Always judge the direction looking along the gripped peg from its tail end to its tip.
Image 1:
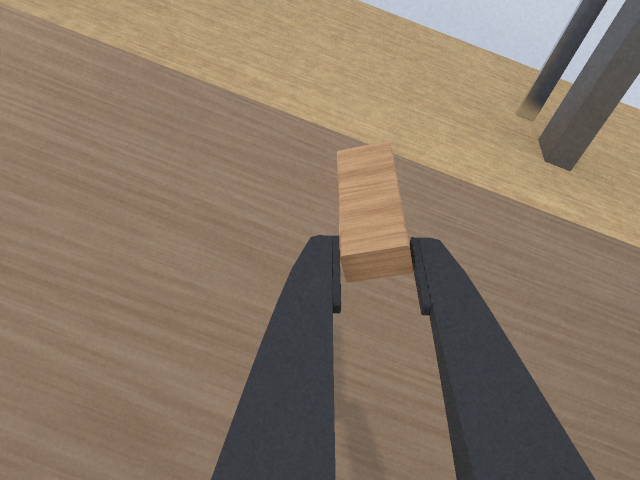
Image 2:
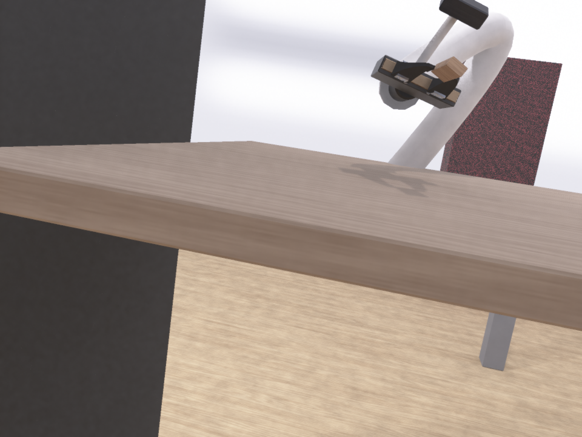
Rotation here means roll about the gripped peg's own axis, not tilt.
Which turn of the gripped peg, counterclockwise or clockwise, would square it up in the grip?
Clockwise
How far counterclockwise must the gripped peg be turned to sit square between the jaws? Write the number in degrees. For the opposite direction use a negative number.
-14
